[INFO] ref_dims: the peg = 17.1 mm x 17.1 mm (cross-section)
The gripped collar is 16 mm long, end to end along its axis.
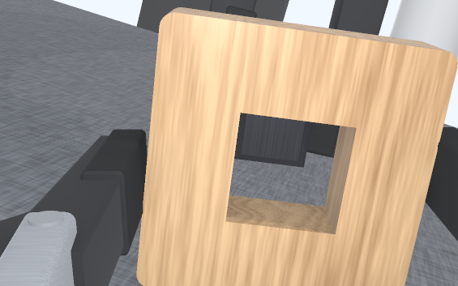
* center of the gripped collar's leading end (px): (283, 153)
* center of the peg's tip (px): (274, 130)
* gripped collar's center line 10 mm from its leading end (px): (287, 166)
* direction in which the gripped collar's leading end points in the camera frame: [-0.03, -0.32, 0.95]
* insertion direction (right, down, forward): [-0.03, -0.32, 0.95]
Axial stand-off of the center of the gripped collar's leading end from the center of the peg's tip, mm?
Can't tell exactly when looking along the axis: roughly 0 to 11 mm. A look from the side would help.
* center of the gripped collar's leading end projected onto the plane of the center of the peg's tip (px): (282, 150)
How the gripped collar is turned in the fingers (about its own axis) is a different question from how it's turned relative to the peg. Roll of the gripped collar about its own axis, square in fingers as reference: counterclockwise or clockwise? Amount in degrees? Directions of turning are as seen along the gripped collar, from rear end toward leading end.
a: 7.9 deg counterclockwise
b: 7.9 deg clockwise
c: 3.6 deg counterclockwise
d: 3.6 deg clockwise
b
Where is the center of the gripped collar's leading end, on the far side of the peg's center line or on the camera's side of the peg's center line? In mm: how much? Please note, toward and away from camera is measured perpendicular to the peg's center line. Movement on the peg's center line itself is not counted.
5 mm to the far side
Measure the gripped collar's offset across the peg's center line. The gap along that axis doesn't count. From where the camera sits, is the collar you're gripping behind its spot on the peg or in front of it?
Behind
